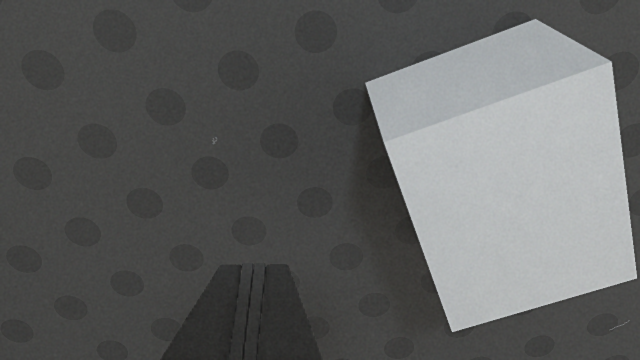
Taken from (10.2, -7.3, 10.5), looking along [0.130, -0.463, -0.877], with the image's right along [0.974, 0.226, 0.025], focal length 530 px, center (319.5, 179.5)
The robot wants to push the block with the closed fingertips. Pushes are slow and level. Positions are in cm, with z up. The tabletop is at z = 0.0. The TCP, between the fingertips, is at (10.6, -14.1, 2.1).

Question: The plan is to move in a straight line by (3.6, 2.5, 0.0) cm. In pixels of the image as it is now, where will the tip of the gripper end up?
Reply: (466, 203)

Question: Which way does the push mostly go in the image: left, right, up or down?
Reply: right

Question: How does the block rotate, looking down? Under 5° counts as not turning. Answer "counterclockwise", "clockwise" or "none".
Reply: none

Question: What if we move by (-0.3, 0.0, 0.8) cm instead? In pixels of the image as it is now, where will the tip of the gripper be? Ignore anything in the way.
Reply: (232, 299)

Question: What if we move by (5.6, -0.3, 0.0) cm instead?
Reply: (509, 327)

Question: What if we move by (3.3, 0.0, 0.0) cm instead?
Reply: (412, 300)

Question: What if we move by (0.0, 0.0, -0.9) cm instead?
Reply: (258, 247)
